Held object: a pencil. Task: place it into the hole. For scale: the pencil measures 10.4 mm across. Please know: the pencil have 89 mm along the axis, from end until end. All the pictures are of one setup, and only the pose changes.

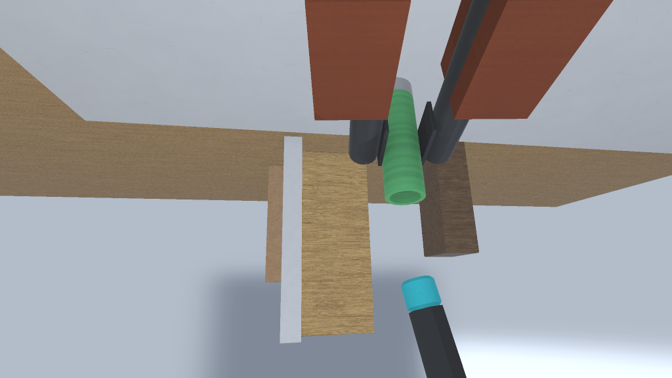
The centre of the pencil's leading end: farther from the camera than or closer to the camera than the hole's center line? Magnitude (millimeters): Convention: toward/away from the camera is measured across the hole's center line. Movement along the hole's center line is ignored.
2 mm closer

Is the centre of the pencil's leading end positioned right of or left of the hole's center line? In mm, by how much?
1 mm right

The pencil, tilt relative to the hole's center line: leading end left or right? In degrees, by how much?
11 deg left

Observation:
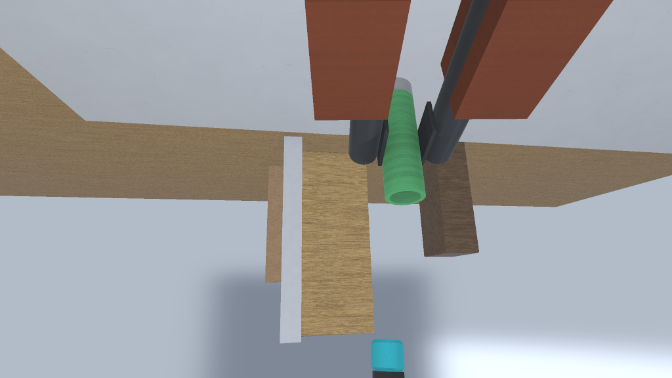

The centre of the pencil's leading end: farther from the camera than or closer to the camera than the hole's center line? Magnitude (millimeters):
9 mm farther

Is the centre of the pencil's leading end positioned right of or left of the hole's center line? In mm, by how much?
10 mm left

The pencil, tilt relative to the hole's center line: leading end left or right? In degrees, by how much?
2 deg right

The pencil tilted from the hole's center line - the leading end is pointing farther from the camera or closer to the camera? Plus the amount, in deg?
2 deg farther

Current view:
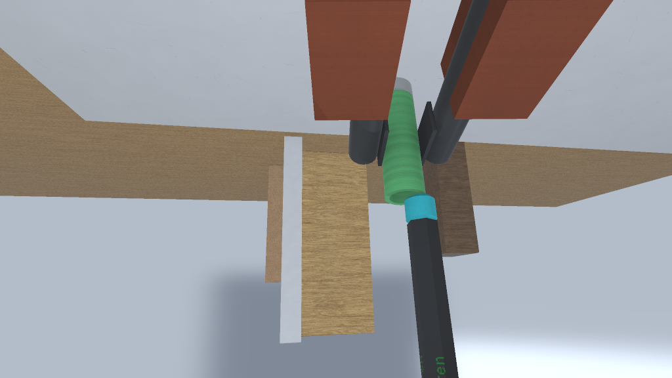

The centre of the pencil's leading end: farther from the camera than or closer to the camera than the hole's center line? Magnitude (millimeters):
2 mm farther

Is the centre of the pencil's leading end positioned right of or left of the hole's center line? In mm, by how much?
5 mm right

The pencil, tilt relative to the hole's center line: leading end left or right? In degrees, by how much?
0 deg

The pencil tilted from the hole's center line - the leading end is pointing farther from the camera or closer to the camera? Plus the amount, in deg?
2 deg closer

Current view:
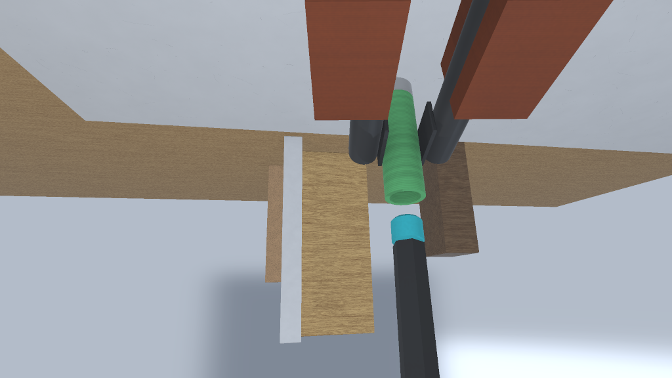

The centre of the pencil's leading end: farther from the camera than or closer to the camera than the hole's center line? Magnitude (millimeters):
2 mm closer

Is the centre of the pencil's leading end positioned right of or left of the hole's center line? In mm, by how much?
0 mm

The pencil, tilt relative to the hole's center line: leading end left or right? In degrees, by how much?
1 deg right

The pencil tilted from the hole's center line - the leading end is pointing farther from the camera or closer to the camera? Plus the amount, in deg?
6 deg farther

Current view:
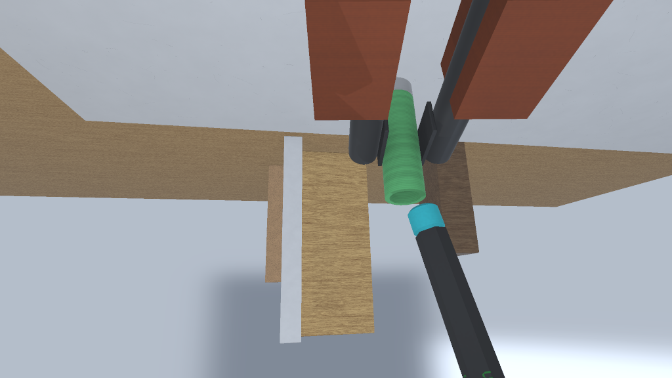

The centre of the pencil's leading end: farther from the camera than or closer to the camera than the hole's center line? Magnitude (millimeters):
0 mm

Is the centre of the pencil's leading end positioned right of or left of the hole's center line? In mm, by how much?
5 mm right

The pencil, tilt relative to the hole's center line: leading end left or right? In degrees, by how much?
12 deg left

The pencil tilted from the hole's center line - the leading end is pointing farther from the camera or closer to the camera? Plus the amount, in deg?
1 deg farther

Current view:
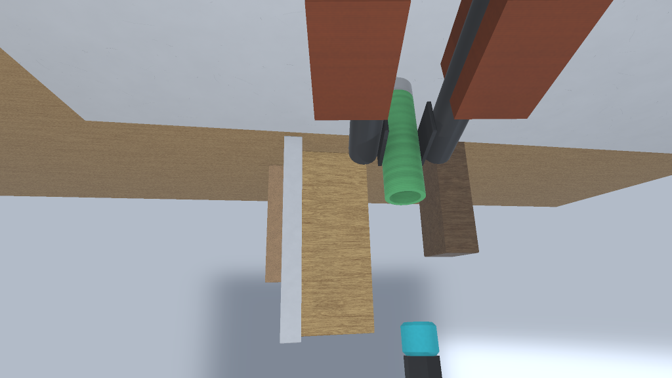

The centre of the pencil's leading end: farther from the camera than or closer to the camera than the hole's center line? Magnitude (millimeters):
0 mm

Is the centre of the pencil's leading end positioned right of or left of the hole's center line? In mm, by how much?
0 mm

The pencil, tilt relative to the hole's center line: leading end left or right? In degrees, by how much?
0 deg

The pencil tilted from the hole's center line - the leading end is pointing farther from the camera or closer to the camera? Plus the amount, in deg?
0 deg

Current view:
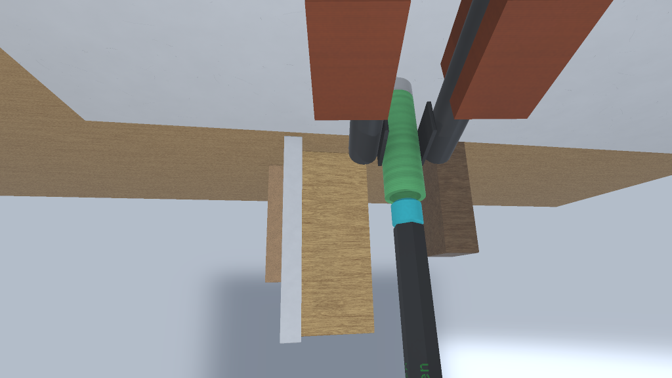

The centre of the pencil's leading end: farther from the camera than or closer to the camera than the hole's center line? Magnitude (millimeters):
0 mm

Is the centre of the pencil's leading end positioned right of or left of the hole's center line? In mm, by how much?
0 mm

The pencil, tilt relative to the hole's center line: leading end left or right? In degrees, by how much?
0 deg

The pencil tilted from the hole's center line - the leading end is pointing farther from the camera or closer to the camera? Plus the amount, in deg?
0 deg

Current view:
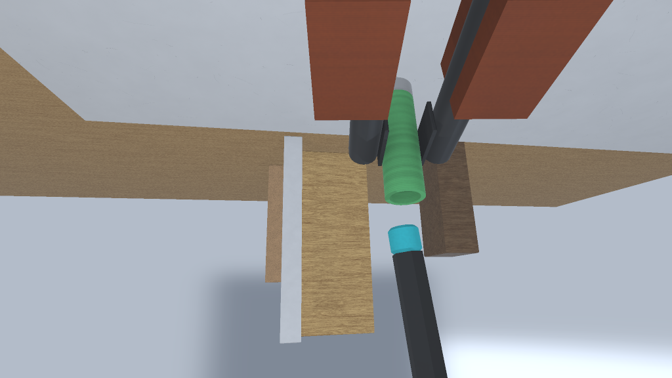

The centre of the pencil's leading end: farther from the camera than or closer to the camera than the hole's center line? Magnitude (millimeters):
2 mm farther

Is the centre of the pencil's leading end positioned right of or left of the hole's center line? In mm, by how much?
2 mm left

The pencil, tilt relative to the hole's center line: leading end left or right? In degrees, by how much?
5 deg left

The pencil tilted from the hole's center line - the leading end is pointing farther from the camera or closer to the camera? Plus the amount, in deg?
7 deg closer
